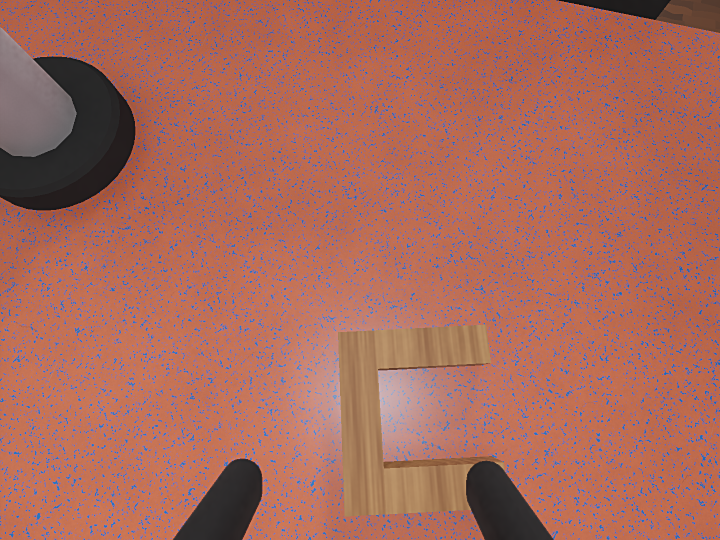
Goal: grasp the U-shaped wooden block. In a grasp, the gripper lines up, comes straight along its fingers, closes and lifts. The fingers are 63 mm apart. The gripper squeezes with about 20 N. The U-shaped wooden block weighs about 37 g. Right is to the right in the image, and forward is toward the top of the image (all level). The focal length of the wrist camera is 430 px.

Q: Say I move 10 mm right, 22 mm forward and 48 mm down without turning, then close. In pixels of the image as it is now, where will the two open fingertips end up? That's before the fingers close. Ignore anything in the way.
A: (315, 405) and (460, 406)

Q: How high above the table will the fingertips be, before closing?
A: 26 mm

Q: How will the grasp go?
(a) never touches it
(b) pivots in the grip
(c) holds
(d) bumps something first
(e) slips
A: a
